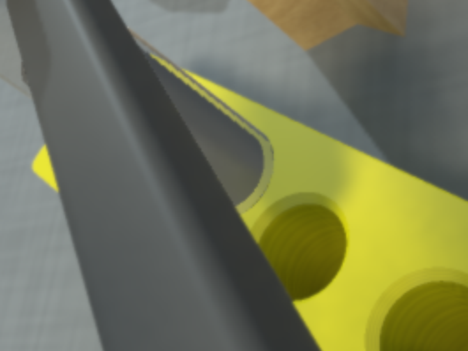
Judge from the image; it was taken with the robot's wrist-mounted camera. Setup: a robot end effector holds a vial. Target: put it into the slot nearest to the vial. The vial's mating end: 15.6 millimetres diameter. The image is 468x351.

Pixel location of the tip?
[233, 175]
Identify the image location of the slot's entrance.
[294, 247]
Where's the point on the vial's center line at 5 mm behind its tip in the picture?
[212, 160]
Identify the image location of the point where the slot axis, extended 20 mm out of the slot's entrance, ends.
[217, 192]
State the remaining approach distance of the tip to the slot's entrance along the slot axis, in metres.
0.0214 m
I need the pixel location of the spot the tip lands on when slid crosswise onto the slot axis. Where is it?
[211, 188]
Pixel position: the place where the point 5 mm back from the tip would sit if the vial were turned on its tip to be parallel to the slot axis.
[212, 160]
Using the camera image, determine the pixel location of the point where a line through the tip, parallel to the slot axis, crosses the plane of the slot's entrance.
[315, 236]
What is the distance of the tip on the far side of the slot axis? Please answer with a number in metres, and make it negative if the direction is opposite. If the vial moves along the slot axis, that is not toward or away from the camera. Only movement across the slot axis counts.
-0.0022
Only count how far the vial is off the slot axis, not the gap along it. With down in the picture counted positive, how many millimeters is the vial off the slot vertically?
-3.4 mm
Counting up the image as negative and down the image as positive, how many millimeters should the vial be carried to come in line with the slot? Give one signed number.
+3.4 mm
